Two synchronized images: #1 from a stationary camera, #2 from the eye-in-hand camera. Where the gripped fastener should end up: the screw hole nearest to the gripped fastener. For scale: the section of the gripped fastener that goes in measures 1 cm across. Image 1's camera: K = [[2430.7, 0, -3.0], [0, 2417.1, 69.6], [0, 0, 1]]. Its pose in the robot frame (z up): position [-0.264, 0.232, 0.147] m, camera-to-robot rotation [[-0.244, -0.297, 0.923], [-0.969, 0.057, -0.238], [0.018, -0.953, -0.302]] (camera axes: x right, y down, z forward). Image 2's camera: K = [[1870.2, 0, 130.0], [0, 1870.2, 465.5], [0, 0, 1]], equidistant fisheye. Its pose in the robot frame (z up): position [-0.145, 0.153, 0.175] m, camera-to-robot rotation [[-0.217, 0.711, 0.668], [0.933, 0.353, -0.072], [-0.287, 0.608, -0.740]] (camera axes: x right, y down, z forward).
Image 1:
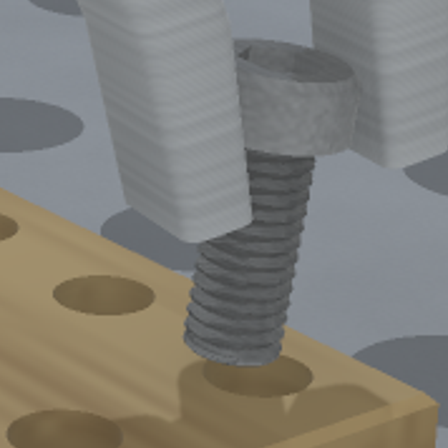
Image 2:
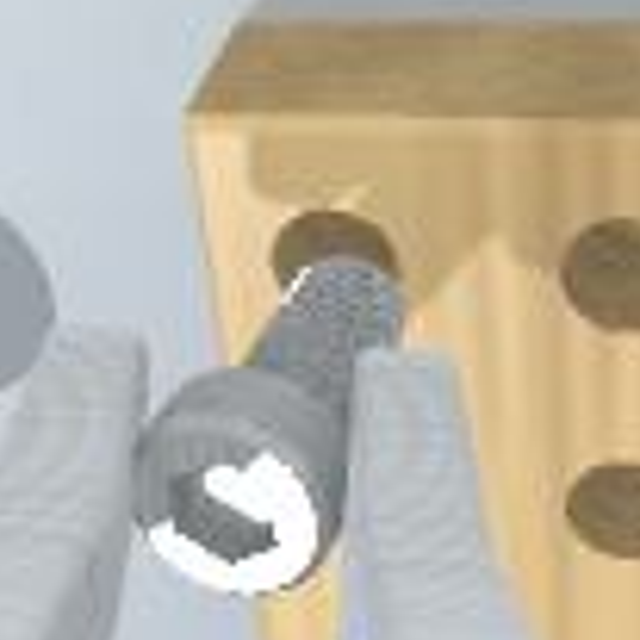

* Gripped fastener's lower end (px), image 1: (230, 347)
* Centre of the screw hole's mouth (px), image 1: (257, 373)
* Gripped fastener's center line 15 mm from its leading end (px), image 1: (256, 205)
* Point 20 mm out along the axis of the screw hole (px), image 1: (268, 183)
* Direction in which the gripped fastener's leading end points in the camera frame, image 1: [-0.14, 0.95, 0.29]
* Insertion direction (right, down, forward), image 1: [-0.02, 0.95, 0.30]
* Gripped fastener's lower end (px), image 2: (352, 305)
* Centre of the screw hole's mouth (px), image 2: (335, 266)
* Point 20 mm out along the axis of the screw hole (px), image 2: (280, 408)
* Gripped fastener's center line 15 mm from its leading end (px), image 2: (292, 401)
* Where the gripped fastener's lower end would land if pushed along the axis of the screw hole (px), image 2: (358, 289)
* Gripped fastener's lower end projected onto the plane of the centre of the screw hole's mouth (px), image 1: (229, 370)
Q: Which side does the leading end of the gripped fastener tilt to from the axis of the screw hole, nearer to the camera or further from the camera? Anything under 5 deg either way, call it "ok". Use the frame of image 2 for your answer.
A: ok
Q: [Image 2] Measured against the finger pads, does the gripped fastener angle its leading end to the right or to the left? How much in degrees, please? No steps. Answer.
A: 16 deg right
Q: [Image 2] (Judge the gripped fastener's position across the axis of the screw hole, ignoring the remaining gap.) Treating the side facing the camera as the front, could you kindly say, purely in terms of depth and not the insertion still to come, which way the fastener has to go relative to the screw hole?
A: Toward the front
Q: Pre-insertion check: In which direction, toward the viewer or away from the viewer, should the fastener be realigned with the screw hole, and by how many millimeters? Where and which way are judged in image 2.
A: Toward the viewer, 1 mm
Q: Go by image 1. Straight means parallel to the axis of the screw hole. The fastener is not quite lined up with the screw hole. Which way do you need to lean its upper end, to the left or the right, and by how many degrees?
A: To the left, 7°
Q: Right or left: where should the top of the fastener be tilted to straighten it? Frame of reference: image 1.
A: left
